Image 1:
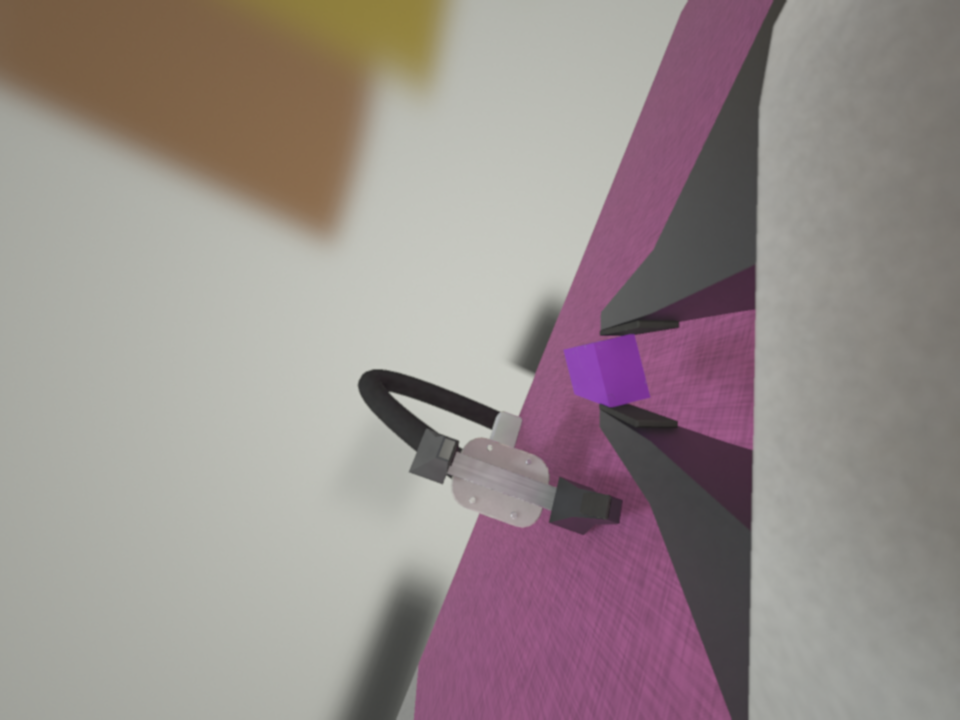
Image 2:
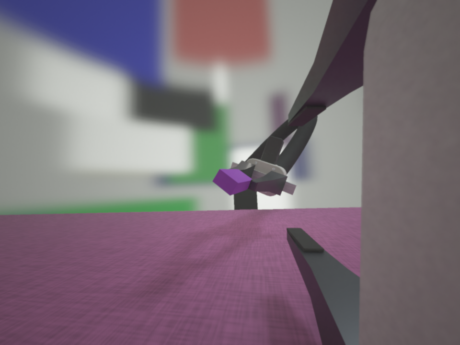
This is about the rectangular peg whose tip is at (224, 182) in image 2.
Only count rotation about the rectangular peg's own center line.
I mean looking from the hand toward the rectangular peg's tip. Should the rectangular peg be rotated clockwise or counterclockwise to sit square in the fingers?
Clockwise
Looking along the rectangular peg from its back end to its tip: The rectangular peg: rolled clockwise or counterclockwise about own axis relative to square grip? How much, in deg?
Counterclockwise, 14°
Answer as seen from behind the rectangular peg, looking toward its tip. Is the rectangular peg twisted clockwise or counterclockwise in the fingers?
Counterclockwise
